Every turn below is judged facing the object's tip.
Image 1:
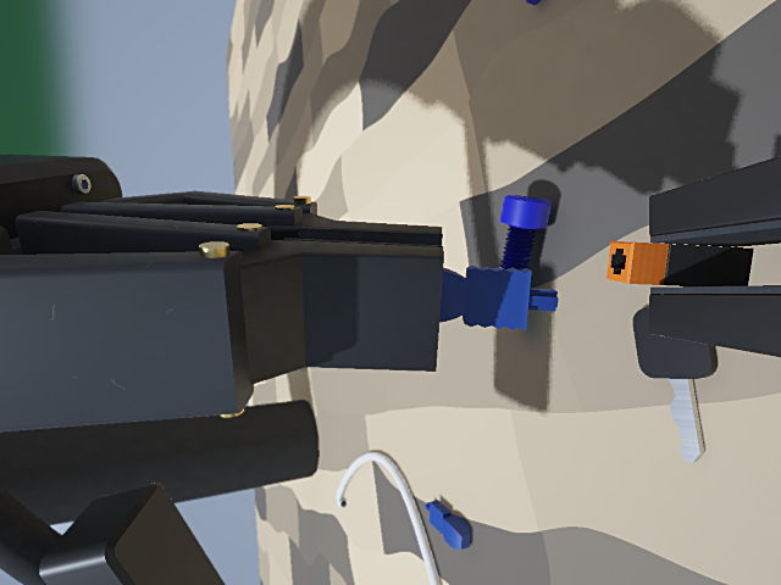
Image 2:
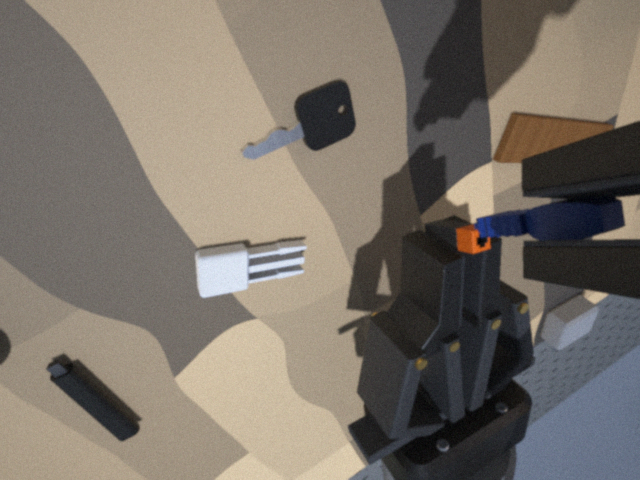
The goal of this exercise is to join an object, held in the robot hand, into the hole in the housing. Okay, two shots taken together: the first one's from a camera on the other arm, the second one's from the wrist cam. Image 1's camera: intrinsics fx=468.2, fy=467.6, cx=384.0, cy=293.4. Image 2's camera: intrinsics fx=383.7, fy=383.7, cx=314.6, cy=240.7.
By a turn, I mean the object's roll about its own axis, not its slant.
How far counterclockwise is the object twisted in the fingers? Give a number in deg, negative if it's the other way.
-10.9
